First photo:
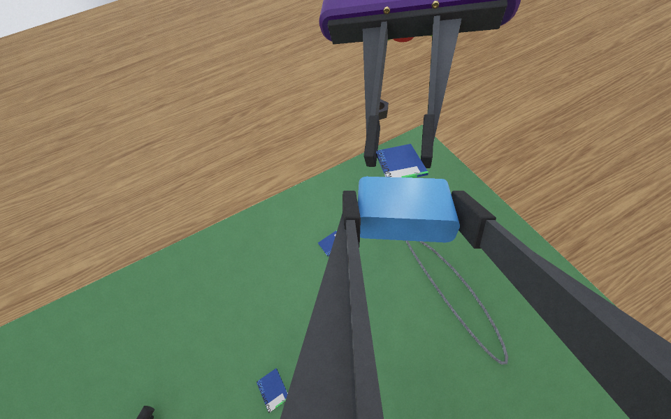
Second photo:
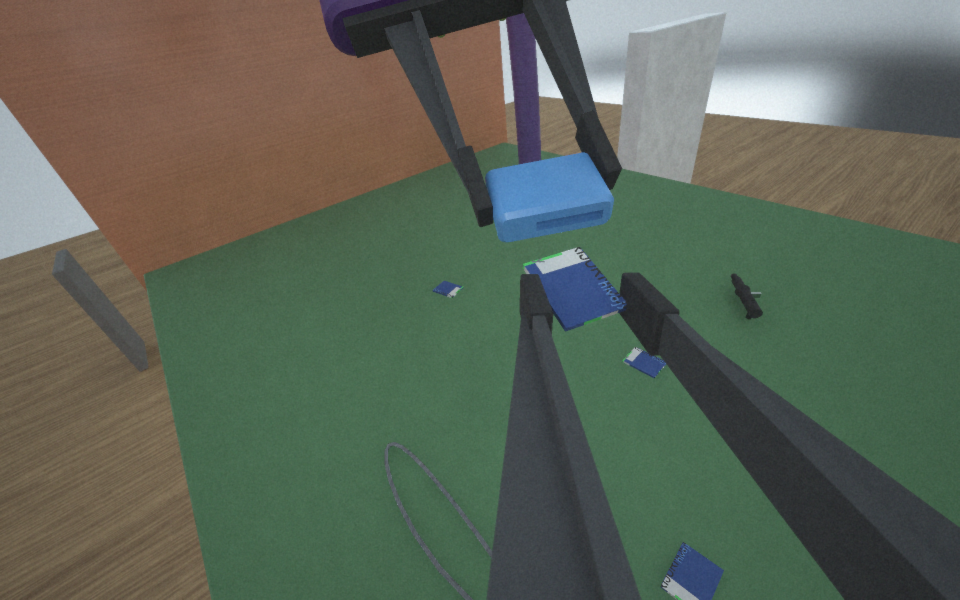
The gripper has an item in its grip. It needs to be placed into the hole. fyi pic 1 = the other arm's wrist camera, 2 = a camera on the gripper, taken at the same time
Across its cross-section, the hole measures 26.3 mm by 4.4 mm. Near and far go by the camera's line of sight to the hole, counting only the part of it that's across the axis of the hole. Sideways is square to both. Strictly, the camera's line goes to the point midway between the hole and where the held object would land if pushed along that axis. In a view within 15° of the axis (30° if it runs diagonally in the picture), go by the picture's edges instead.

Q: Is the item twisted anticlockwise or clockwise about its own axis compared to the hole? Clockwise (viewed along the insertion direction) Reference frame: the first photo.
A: clockwise
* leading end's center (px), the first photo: [408, 177]
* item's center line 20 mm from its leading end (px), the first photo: [398, 158]
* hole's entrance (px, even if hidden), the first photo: [391, 186]
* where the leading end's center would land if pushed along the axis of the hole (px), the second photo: [542, 233]
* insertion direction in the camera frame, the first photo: [-0.10, 0.71, -0.70]
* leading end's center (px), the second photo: [551, 256]
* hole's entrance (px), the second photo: [569, 220]
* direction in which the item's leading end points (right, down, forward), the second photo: [-0.37, -0.70, 0.61]
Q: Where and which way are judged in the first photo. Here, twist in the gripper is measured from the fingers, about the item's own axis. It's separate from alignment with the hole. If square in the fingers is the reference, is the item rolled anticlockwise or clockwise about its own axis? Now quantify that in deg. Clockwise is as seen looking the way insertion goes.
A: 0°
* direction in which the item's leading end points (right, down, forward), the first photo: [0.14, 0.69, -0.71]
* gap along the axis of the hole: 1.3 cm
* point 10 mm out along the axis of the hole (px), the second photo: [577, 237]
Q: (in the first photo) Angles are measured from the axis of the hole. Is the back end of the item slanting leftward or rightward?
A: It slants leftward.
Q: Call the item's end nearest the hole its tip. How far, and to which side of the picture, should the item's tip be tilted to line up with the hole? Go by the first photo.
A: 13° to the left
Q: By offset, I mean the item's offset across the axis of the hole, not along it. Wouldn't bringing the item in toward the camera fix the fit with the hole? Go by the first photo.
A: Yes
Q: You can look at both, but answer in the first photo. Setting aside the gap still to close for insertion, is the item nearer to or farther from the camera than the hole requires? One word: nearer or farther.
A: farther
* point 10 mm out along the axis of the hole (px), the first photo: [390, 175]
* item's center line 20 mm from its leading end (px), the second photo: [578, 293]
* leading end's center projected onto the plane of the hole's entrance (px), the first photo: [410, 193]
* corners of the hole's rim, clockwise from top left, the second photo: [536, 222], [603, 209], [602, 218], [536, 230]
